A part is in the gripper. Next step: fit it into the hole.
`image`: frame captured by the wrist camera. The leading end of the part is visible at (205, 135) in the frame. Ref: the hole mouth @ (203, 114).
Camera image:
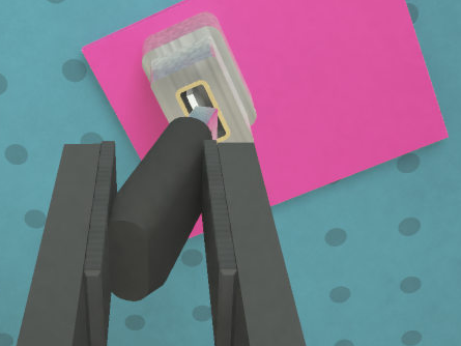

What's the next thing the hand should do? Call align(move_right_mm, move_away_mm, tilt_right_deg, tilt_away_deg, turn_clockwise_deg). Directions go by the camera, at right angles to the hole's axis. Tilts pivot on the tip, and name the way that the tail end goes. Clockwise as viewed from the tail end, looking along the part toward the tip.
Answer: align(0.0, 0.9, 17, 4, -25)
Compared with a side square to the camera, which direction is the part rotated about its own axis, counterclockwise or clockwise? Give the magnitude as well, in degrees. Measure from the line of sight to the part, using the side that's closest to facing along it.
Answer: Counterclockwise, 28°
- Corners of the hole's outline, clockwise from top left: (178, 93), (202, 83), (227, 134), (203, 144)
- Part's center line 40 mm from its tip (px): (139, 241)
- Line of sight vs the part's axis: 27°
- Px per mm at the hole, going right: 4.8
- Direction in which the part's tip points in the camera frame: [0.30, -0.43, 0.85]
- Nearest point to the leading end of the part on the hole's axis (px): (206, 139)
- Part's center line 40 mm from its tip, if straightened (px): (221, 254)
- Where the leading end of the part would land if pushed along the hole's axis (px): (202, 110)
